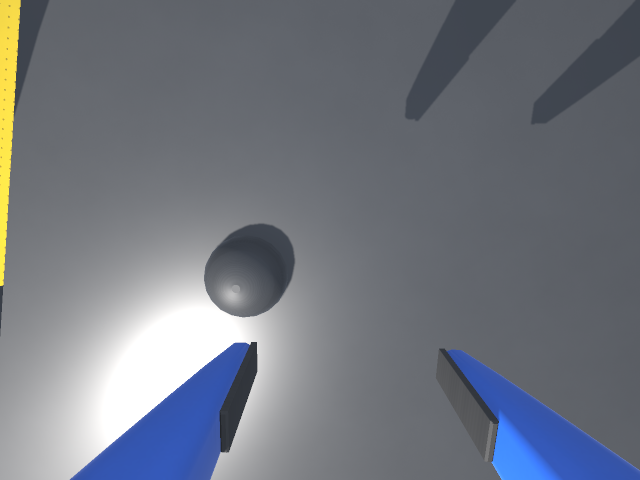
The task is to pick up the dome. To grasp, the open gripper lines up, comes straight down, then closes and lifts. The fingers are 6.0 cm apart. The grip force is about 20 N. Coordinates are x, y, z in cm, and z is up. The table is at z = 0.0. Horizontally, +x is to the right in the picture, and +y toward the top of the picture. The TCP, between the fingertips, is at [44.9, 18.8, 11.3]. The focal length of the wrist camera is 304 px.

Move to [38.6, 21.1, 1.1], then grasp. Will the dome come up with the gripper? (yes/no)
no

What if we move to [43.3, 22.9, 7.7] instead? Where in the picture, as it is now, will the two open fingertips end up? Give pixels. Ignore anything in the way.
[233, 222] and [373, 226]

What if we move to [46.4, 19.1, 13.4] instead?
[294, 388] and [520, 396]
